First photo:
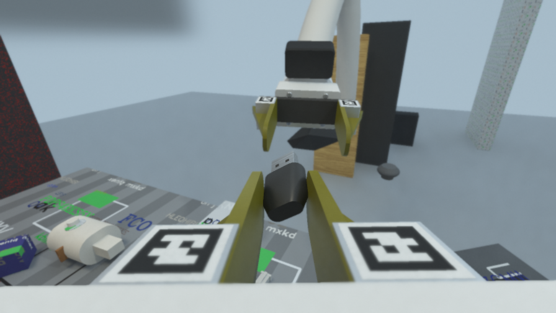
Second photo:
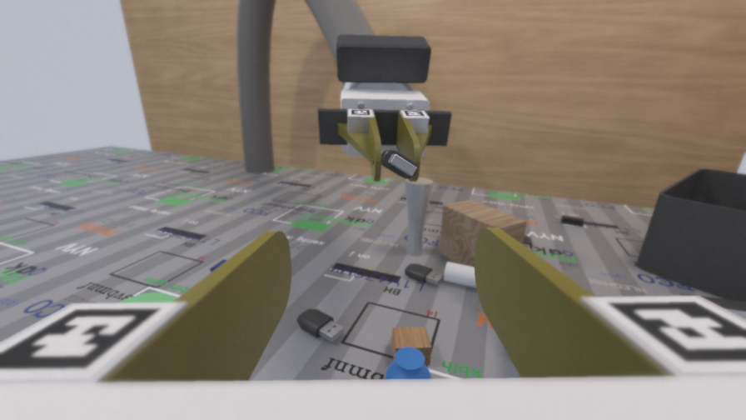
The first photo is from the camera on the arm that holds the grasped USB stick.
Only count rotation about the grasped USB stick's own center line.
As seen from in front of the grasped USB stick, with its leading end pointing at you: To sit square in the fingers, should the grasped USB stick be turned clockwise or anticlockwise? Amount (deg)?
Anticlockwise, 31°
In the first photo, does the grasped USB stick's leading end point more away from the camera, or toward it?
Away
